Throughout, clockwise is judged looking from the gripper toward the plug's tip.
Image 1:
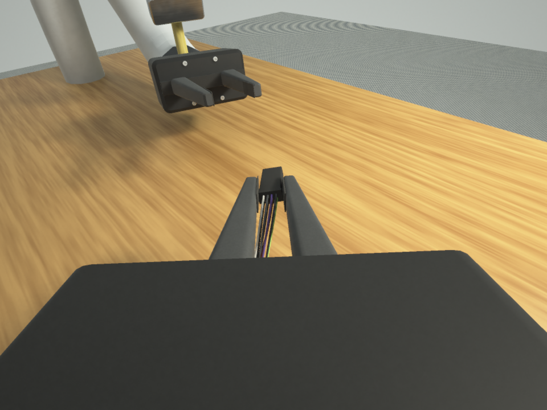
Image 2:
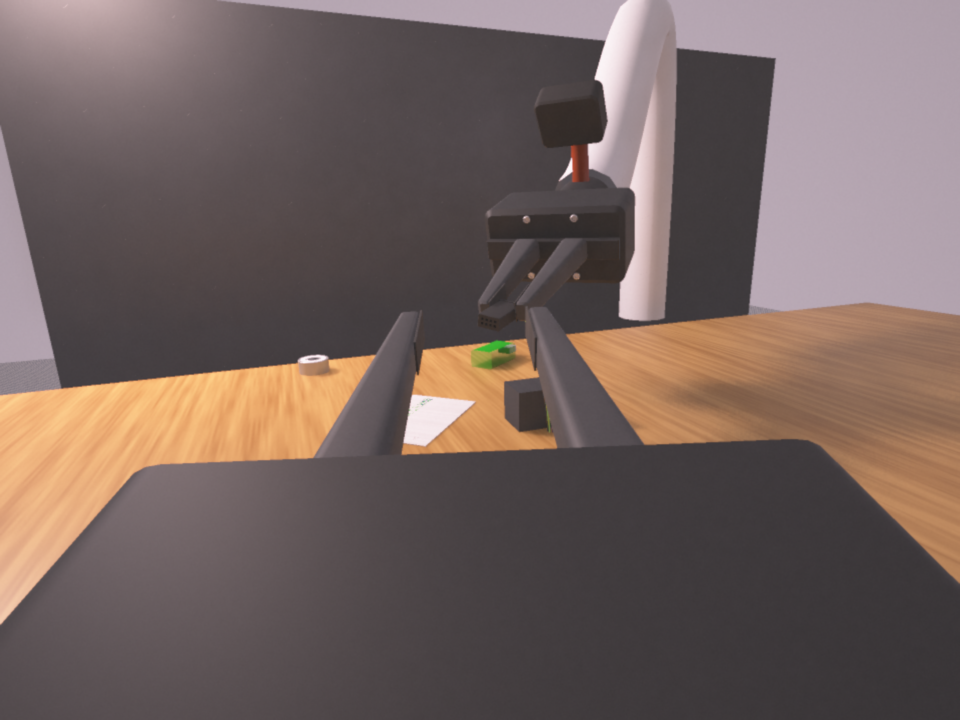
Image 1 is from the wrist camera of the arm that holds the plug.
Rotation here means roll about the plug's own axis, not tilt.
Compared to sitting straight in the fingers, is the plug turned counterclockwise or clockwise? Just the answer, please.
counterclockwise
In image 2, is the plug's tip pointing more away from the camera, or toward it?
toward
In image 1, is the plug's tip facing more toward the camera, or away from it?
away
